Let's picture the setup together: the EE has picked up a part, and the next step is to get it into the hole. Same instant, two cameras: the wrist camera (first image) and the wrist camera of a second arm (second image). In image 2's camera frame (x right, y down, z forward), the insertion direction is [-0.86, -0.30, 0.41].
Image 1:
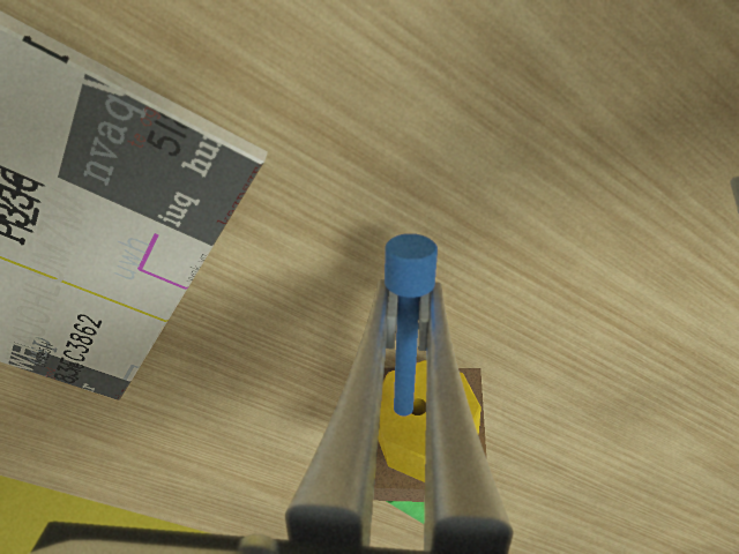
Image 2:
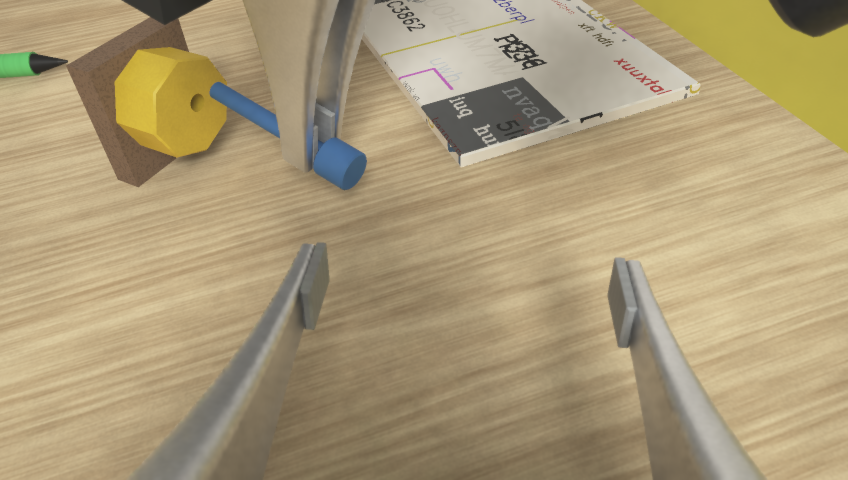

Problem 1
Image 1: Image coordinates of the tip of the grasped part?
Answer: (403, 409)

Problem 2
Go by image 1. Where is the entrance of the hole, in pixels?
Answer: (417, 406)

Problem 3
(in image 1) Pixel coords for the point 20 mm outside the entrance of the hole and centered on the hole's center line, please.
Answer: (414, 368)

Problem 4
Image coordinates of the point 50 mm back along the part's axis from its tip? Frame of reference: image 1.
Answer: (410, 260)

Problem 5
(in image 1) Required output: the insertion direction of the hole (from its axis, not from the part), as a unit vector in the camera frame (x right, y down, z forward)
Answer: [0.10, 0.68, 0.73]

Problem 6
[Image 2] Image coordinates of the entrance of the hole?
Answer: (197, 102)

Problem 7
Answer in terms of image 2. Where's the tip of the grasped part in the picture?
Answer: (215, 89)

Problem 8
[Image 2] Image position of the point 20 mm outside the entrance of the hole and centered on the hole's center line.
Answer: (247, 117)

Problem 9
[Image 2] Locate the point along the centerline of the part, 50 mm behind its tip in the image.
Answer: (343, 165)

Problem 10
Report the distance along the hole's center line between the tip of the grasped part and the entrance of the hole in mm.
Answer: 5.4 mm

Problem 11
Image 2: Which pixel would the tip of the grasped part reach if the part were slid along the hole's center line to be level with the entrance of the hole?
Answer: (202, 85)

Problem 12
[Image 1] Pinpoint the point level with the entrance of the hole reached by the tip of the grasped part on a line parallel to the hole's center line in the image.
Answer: (404, 418)

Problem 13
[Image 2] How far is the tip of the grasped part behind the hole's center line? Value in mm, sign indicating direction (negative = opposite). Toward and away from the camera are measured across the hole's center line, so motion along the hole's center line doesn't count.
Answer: +0.2

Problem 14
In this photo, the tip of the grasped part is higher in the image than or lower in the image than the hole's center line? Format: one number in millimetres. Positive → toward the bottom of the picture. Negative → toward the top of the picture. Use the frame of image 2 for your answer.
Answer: -5.4

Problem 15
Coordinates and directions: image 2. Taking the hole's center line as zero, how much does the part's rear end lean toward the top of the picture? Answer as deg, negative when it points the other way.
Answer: -13

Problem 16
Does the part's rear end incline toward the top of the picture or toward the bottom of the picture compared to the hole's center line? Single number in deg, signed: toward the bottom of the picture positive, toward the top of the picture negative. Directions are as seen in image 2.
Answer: +13

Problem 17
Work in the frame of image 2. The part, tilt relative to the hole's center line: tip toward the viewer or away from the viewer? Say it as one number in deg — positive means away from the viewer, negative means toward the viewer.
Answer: -5

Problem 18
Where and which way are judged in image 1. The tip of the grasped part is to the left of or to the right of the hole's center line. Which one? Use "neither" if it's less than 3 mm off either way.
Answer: Left

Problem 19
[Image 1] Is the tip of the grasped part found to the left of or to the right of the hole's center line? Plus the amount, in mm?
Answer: Left, 4.1 mm
